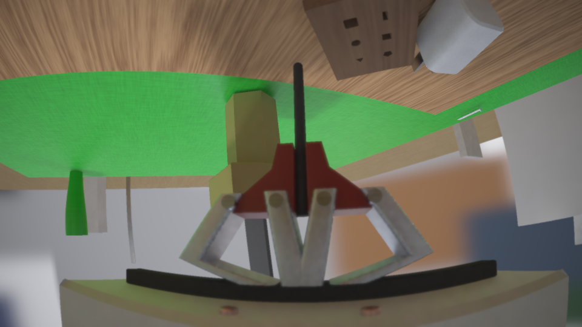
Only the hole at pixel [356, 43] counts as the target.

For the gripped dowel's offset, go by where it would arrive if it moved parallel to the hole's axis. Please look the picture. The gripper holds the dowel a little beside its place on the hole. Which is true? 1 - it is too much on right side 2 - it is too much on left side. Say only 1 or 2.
2
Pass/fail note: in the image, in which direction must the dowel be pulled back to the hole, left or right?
Right
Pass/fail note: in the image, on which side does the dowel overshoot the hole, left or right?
Left
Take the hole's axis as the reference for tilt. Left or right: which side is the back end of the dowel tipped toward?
Left
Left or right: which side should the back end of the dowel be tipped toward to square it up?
Right
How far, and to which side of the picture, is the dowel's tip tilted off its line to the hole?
4° to the right
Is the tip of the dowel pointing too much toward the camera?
No
